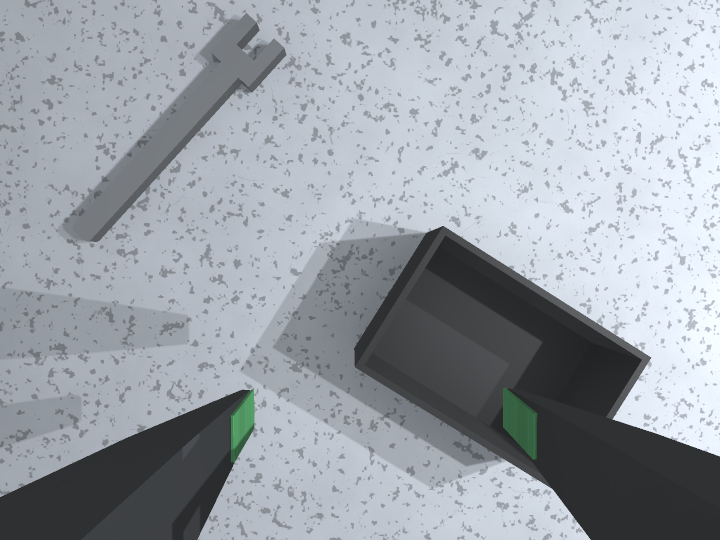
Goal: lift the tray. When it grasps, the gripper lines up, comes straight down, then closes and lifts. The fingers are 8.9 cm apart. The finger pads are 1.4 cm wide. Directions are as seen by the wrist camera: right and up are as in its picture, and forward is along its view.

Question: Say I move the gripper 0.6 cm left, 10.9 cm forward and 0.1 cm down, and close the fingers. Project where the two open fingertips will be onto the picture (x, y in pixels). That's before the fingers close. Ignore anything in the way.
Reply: [291, 349] and [431, 349]

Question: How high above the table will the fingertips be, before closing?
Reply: 3.0 cm

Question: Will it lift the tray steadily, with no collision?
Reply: Yes.

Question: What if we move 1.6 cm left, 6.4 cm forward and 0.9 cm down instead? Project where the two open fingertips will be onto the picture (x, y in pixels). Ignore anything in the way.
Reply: [256, 383] and [427, 382]

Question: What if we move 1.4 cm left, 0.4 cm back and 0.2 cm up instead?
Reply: [210, 408] and [465, 406]
